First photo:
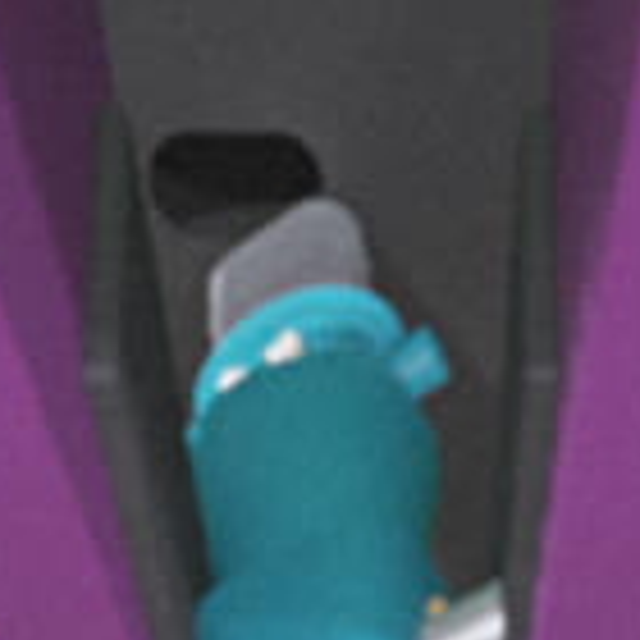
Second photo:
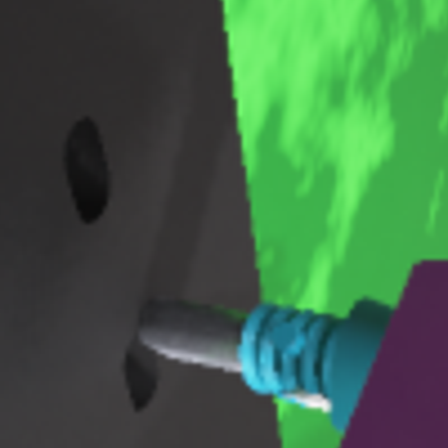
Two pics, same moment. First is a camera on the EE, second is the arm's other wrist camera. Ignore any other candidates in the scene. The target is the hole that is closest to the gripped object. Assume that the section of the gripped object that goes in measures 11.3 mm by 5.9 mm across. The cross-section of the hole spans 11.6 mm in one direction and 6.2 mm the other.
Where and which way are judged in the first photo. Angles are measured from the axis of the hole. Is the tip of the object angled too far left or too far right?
Too far left
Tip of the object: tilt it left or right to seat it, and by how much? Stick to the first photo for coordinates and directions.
Right by 5°
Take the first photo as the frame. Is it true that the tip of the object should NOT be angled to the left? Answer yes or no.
yes
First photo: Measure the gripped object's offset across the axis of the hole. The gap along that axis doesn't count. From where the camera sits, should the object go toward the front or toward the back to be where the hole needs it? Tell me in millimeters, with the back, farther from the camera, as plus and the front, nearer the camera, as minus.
-4.1 mm
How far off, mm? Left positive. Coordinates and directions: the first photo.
-3.8 mm
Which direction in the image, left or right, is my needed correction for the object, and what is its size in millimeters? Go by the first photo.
Left, 3.8 mm
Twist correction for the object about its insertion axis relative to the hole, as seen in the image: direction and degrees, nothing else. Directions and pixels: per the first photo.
clockwise 29°
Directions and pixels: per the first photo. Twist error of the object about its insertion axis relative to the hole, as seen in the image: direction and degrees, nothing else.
counterclockwise 29°
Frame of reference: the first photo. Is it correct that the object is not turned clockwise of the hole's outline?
Yes
